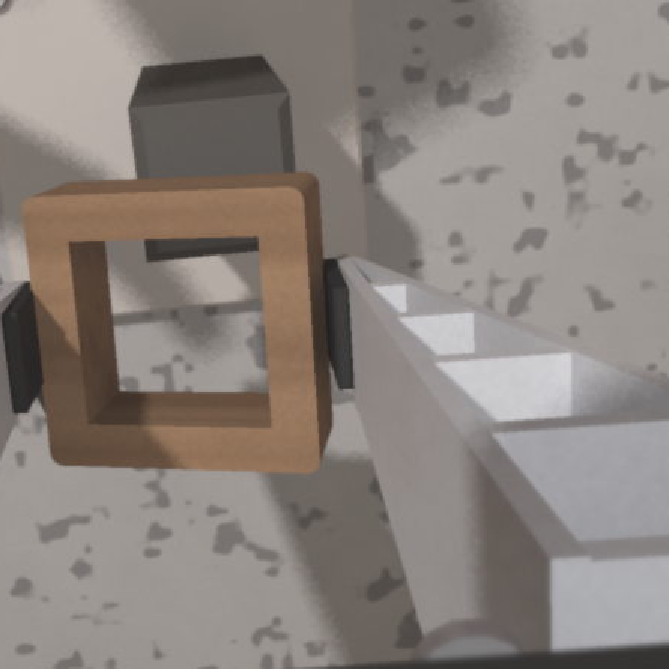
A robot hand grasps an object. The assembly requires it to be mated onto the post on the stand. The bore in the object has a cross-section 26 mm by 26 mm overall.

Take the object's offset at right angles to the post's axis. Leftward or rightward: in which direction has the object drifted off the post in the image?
Leftward
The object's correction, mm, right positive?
4.5 mm
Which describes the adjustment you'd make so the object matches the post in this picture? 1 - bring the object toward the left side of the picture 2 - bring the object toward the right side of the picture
2
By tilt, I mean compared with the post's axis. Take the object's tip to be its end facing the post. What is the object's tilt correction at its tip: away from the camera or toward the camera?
The tip needs 5° toward the camera.
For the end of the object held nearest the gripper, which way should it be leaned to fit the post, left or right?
right
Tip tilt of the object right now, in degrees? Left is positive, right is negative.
-16°
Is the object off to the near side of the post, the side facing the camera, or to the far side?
far
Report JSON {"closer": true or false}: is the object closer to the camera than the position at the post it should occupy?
{"closer": false}
